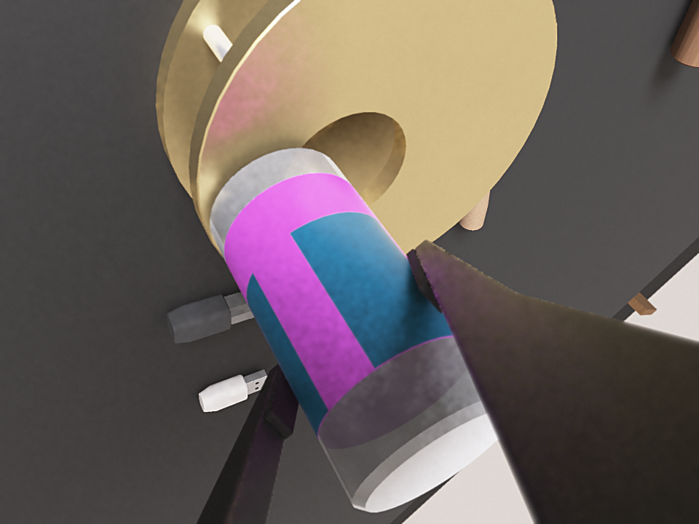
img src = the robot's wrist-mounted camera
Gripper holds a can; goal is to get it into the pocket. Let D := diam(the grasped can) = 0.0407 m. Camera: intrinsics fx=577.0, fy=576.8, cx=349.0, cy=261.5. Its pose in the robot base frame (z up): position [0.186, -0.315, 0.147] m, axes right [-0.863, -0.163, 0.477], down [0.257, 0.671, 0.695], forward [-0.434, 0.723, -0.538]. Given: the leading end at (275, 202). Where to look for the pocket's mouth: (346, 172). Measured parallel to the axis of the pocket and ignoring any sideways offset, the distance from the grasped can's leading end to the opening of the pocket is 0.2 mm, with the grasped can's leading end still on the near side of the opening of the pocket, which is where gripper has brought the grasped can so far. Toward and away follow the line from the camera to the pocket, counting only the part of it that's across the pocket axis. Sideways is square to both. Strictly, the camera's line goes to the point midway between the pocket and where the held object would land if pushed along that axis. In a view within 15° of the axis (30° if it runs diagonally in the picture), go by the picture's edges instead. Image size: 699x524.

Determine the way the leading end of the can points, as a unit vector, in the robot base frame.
[0.00, 0.00, -1.00]
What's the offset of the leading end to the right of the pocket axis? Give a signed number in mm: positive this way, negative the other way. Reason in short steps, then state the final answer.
Leading end at (275, 202), pocket at (346, 172)
Gap along the axis ≈ 0.2 mm
Pushed straight in, it lands at (275, 202)
Its miss has a component of 75.3 px to the left
Scale that way ≈ 3.4 px/mm
Offset = 75.3 / 3.4 = 22.1 mm
=> -22.1
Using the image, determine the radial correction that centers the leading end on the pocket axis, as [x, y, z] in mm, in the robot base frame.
[-22.8, -5.4, 0.0]
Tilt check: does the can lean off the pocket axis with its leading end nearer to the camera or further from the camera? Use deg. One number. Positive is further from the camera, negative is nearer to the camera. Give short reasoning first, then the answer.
If it were straight, the can would be seen about 49° from end-on
It's seen about 49° from end-on
Its rear end leans 49 - 49 = 0°
=> 0
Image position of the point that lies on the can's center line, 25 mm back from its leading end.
(314, 262)
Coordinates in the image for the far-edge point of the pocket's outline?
(367, 207)
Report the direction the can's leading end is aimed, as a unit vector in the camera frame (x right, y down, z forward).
[-0.48, -0.70, 0.54]
